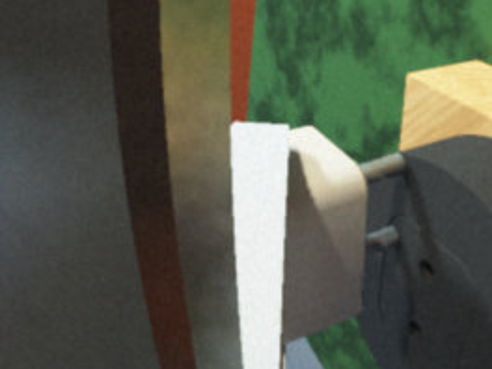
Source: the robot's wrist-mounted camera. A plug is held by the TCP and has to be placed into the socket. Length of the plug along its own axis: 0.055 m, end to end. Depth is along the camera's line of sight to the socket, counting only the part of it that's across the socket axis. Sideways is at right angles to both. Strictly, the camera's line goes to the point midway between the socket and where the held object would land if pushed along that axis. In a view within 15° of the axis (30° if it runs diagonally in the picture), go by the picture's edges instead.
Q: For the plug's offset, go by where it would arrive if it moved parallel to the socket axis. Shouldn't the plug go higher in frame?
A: No
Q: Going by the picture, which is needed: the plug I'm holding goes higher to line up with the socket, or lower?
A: lower
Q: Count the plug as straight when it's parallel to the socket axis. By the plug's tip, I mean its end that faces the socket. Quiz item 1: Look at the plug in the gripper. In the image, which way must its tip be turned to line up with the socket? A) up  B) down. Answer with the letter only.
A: B
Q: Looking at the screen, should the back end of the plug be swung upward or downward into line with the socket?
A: upward
